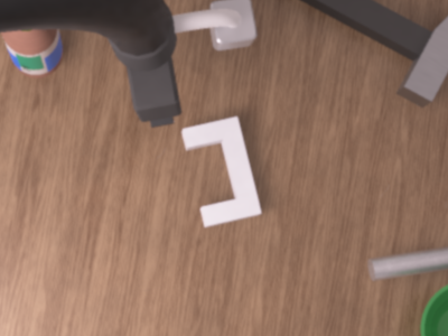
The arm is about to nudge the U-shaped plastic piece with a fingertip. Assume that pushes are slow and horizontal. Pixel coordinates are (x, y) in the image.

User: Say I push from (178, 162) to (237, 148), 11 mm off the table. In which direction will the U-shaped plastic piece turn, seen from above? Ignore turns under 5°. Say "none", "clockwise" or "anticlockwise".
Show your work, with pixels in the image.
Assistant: In the image, it goes mostly right.
The center of mass is at (227, 170).
The push's line passes above the center of mass.
Pushing right, above the center of mass, turns it clockwise.
Answer: clockwise
